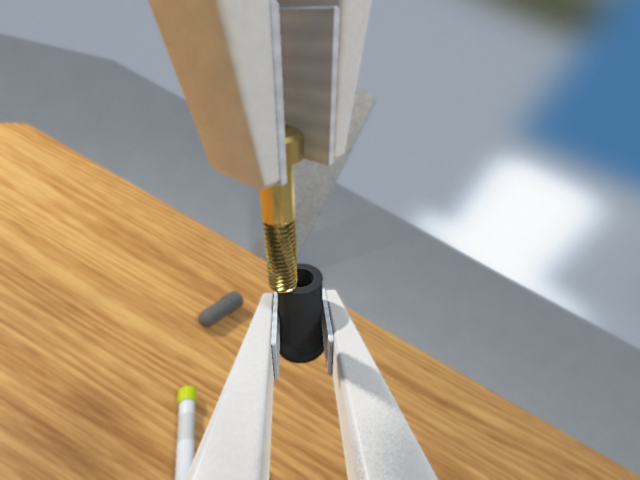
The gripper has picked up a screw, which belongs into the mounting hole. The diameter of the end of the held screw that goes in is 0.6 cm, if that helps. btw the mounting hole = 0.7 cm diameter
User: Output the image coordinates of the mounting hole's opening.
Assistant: (299, 277)
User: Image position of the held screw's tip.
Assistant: (283, 283)
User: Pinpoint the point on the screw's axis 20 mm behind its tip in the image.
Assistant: (277, 195)
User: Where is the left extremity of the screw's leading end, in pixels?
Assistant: (269, 284)
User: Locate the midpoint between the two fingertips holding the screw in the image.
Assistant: (281, 165)
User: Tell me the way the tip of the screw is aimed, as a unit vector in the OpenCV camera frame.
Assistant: [-0.02, 0.82, 0.57]
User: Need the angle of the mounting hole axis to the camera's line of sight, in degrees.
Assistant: 50°
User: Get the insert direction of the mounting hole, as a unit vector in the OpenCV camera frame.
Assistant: [-0.02, 0.82, 0.57]
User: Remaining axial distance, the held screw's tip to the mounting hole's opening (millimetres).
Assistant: 7.1 mm
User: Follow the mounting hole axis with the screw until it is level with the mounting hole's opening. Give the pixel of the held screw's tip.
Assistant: (284, 308)
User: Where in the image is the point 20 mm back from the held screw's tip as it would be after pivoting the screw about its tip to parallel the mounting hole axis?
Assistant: (277, 195)
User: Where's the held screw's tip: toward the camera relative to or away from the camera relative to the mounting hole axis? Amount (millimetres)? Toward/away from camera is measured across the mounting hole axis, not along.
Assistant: toward, 10.1 mm
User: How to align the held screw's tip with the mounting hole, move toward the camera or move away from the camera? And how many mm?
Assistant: away, 10.1 mm
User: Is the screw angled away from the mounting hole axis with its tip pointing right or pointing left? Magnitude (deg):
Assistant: 0°
